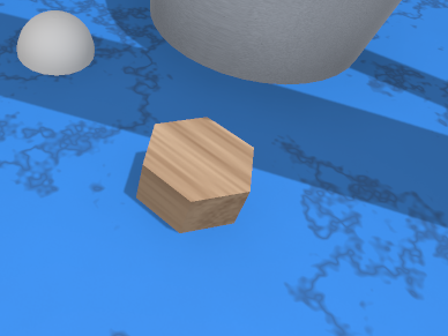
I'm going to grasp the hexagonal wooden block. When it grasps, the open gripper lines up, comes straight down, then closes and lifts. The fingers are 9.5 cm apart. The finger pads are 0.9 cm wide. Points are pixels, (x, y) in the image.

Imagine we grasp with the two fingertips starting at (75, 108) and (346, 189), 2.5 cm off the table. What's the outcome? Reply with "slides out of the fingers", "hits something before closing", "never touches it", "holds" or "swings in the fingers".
never touches it
